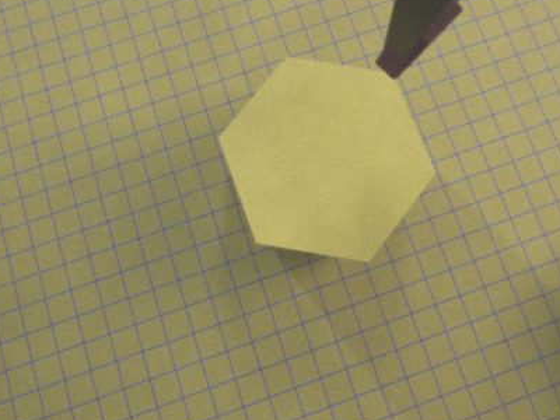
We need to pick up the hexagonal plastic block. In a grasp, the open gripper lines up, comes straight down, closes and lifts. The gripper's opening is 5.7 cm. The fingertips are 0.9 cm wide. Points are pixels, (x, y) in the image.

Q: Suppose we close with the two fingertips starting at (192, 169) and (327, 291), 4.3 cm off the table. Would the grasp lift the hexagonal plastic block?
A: No
